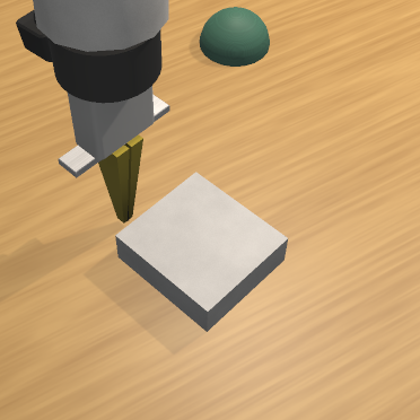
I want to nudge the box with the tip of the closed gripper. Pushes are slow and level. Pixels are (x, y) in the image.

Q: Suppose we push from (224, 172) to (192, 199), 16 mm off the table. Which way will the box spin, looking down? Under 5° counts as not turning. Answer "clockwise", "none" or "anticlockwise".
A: anticlockwise
